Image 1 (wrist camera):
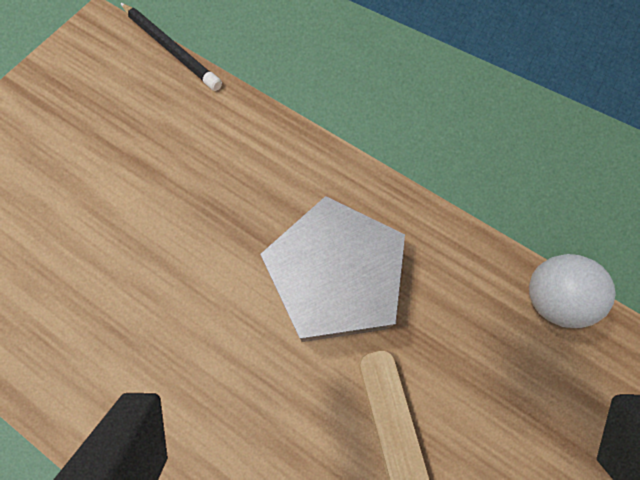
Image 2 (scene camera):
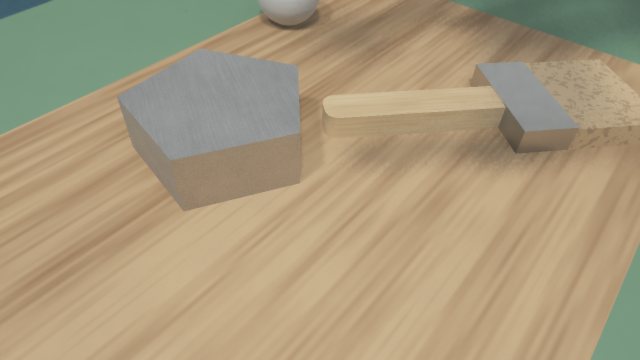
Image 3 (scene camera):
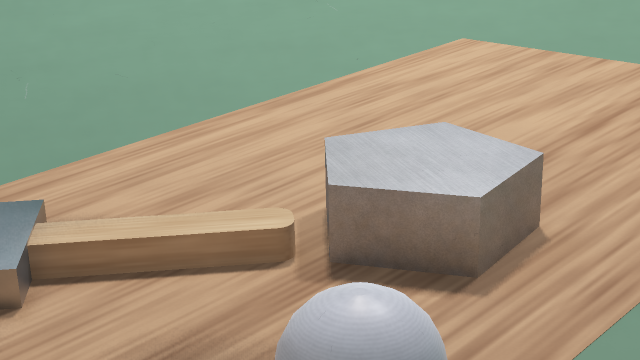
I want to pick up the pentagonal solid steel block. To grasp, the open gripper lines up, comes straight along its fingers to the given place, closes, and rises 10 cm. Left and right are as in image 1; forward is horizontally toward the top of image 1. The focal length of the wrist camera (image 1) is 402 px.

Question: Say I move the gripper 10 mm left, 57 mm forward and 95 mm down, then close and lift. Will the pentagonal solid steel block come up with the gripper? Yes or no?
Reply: No

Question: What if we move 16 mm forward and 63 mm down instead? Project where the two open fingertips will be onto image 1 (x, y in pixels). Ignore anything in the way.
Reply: (223, 366) and (490, 367)

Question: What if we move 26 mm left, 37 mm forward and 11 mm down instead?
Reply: (104, 287) and (465, 289)

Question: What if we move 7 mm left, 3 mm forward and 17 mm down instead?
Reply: (163, 408) and (538, 409)
